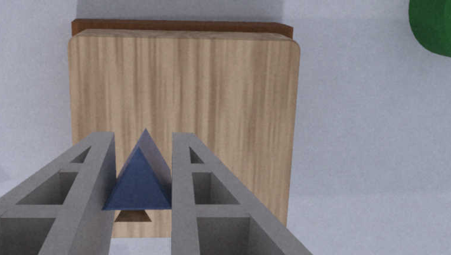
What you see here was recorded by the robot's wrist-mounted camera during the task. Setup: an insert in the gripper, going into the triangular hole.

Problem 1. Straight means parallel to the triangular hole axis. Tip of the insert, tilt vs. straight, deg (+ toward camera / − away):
-11°
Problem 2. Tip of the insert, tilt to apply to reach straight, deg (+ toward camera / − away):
11°
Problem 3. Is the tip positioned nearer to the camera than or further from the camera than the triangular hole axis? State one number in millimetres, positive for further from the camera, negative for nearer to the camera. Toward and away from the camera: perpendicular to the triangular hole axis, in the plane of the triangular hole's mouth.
-27.4
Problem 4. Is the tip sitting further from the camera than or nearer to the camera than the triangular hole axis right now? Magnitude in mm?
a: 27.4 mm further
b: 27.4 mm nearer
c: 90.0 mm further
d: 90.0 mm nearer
b
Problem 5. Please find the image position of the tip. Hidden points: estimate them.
(145, 155)
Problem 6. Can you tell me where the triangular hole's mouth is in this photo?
(132, 211)
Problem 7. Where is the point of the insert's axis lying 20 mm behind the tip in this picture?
(142, 170)
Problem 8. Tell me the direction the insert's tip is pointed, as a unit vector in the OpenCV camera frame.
[-0.10, -0.10, 0.99]
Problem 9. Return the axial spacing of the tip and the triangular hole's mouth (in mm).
30.6 mm
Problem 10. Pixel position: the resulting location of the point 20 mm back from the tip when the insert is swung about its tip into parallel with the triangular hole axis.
(141, 192)
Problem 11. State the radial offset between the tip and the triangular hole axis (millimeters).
27.4 mm
